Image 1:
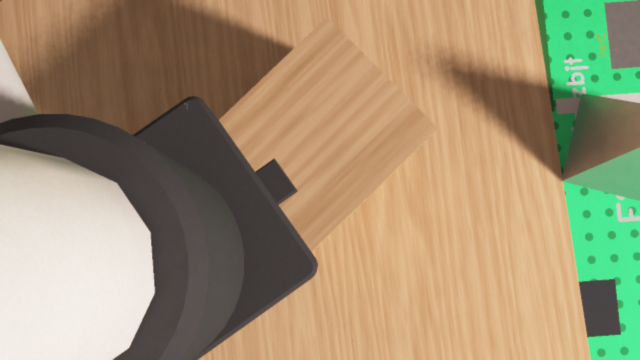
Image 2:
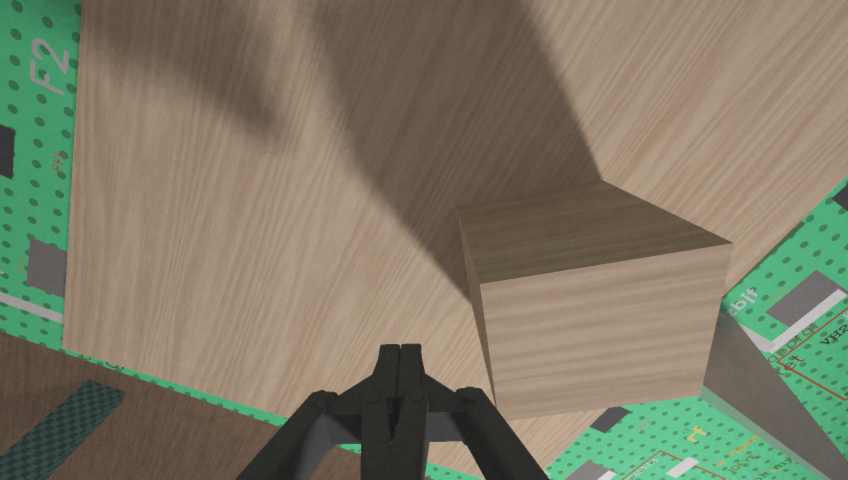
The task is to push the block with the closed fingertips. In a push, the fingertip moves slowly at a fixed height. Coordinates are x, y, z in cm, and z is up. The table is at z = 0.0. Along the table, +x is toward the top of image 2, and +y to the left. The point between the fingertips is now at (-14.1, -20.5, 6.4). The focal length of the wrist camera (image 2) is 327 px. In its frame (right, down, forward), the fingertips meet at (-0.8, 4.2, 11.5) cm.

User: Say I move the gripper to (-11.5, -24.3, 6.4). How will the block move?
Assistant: It slides, and turns clockwise by about 20° (seen from above).
